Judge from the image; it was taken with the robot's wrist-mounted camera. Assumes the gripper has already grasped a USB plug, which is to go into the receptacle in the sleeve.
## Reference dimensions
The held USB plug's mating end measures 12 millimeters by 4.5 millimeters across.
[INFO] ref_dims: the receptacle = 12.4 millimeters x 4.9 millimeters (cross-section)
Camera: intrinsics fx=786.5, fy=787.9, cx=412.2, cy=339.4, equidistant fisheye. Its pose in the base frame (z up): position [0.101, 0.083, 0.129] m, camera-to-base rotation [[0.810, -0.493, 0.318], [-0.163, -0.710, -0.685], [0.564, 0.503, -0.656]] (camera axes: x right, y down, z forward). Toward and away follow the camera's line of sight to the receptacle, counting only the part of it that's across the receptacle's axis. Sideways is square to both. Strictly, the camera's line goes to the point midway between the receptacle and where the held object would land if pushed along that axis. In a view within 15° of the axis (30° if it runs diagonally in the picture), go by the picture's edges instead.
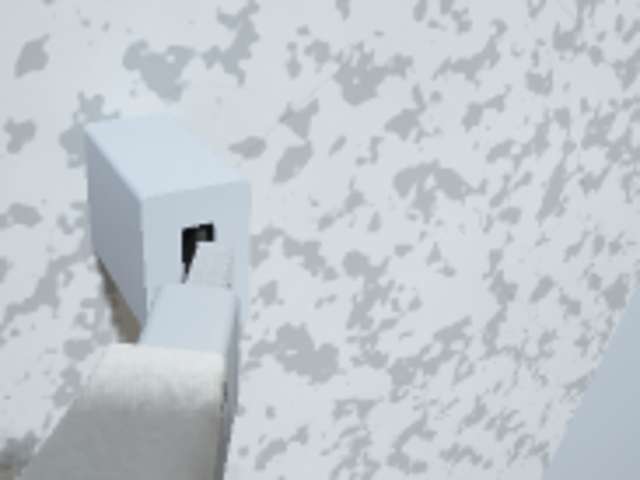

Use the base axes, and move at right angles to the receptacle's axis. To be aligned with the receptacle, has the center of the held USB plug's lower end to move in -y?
yes
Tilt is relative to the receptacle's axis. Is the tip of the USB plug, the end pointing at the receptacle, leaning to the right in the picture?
Yes
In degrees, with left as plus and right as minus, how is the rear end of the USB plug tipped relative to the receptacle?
+31°
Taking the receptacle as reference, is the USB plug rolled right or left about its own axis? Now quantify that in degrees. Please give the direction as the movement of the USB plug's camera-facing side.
0 degrees
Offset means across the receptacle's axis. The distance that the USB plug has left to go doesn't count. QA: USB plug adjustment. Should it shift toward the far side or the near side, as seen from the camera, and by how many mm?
Far side, 4.9 mm
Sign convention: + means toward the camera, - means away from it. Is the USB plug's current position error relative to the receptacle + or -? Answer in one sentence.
The error is +.
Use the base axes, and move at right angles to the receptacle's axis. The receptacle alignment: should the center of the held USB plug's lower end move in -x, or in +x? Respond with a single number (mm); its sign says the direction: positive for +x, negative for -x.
0.7
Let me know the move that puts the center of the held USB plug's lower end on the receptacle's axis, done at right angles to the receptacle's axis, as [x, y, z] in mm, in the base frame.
[0.7, -4.9, 0.0]
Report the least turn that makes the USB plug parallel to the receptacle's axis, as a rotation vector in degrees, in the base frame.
[3, 33, 0]
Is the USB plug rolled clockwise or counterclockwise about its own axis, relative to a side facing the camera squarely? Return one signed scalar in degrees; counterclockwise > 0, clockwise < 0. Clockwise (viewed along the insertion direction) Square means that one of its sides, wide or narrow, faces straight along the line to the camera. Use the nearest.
13
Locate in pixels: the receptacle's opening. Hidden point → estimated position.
x=198, y=264
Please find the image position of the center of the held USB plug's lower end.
x=217, y=280
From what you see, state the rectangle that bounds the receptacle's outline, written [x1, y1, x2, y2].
[181, 222, 215, 305]
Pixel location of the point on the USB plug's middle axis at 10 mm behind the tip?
x=202, y=331
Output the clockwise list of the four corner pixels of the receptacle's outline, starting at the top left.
x=181, y=228, x=214, y=222, x=215, y=298, x=184, y=305
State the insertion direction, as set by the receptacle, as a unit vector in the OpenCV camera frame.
[-0.56, -0.50, 0.66]
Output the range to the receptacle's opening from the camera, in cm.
11.4 cm
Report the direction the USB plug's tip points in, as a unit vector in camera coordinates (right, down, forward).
[-0.02, -0.65, 0.76]
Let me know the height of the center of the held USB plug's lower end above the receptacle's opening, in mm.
12.6
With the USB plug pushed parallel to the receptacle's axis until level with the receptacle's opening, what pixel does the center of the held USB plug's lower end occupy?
x=183, y=240
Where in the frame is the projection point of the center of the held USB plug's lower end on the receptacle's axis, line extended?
x=233, y=306
